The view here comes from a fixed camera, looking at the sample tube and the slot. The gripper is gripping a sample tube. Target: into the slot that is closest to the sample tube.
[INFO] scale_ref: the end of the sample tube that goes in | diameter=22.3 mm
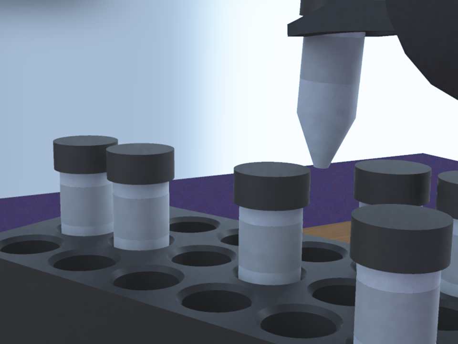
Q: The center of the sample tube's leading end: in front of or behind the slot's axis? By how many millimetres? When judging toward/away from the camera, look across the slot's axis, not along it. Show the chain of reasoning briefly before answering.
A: Tip at [320, 166], slot at [313, 251]
Gap along the axis ≈ 33.4 mm
Pushed straight in, it lands at [317, 250]
Its miss has a component of 0.8 px away from the viewer
Scale that way ≈ 0.77 px/mm
Offset = 0.8 / 0.77 = 1.0 mm
=> behind, 1.0 mm

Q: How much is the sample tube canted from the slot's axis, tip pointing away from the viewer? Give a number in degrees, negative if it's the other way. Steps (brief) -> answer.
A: If it were straight, the sample tube would be seen about 79° from end-on
It's seen about 77° from end-on
Its top leans 79 - 77 = 2° toward the viewer, so its tip points away from the viewer
=> 2

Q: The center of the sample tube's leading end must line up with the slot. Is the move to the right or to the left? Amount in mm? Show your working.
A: Tip at [320, 166], slot at [313, 251]
Gap along the axis ≈ 33.4 mm
Pushed straight in, it lands at [317, 250]
Its miss has a component of 4.3 px to the right
Scale that way ≈ 2.58 px/mm
Offset = 4.3 / 2.58 = 1.7 mm
=> left, 1.7 mm
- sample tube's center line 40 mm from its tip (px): [331, 61]
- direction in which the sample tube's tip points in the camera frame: [-0.07, 0.97, 0.25]
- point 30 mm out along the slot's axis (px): [316, 175]
